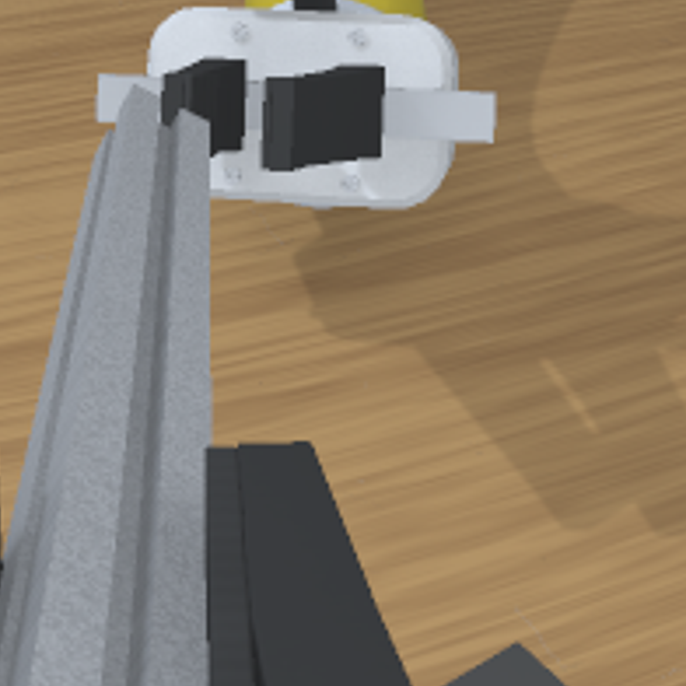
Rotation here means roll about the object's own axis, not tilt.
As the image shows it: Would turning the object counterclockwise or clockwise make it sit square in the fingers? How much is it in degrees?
Counterclockwise, 28°
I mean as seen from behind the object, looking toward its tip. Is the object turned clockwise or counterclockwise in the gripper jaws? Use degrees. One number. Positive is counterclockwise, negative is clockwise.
-28
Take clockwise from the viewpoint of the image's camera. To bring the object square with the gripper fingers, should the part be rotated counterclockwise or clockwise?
Counterclockwise
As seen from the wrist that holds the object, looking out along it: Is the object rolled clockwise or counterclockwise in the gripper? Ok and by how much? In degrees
Clockwise, 28°
